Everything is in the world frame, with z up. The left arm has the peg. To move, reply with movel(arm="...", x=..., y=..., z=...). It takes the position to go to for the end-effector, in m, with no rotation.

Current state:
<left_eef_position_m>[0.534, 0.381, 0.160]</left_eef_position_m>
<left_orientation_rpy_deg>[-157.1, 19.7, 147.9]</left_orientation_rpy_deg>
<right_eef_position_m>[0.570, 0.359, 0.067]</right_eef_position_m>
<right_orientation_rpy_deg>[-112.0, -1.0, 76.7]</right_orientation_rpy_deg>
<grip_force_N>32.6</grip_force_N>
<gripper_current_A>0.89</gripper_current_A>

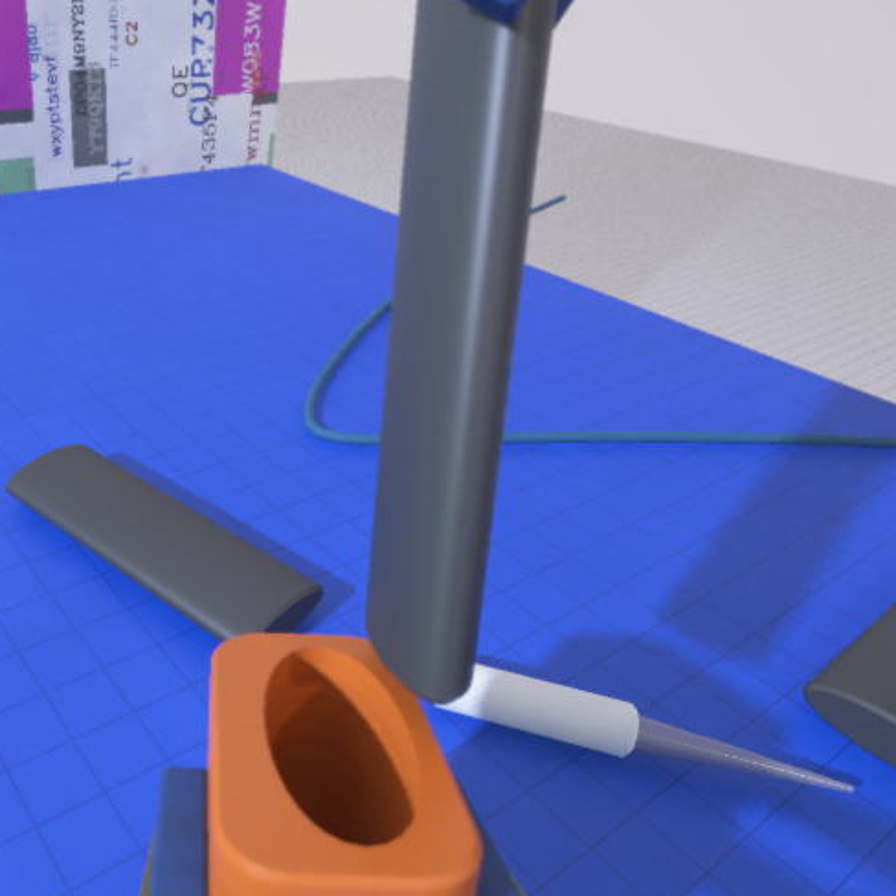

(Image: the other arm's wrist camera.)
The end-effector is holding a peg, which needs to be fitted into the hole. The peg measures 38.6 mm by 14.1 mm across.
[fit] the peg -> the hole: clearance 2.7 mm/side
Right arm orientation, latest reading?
[-112.0, -1.0, 76.7]
